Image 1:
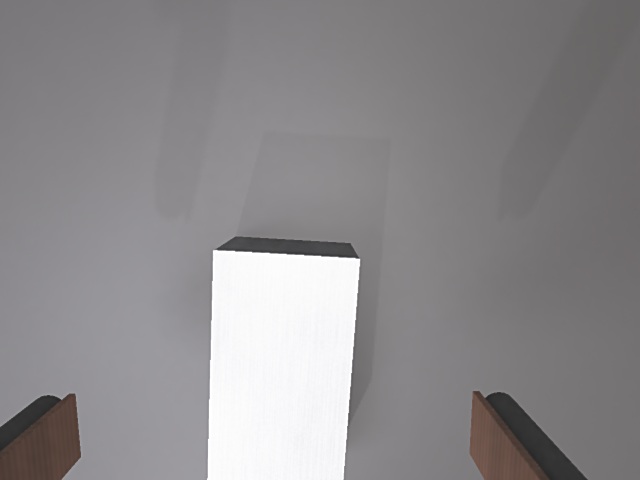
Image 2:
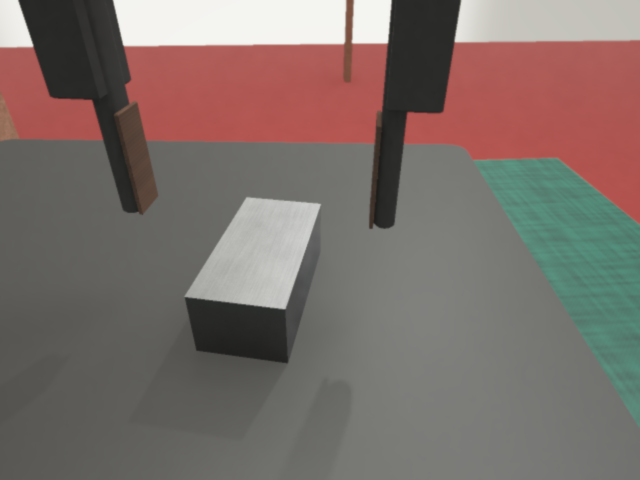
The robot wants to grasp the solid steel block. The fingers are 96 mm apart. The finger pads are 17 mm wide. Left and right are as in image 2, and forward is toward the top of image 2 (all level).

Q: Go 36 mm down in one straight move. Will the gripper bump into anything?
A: No
